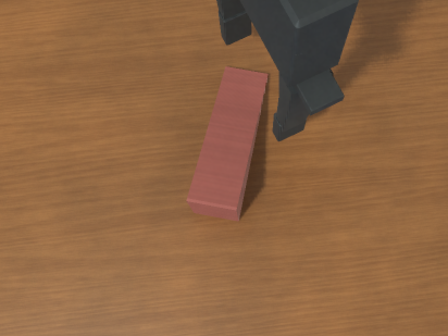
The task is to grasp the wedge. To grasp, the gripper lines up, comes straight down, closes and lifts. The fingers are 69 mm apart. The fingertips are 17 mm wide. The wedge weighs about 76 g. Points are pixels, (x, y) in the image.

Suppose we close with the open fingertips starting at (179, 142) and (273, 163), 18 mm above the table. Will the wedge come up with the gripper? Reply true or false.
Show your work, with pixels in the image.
Way in: clear.
The fingers overlap it by 11 mm from their tips.
Width at the pads: 33 mm
Once gripped, the pads press on it head-on.
Weight: about 76 g
Center of mass: (226, 157), 2 mm horizontally from the middle of where it's gripped
The pads can hold that.
Answer: true
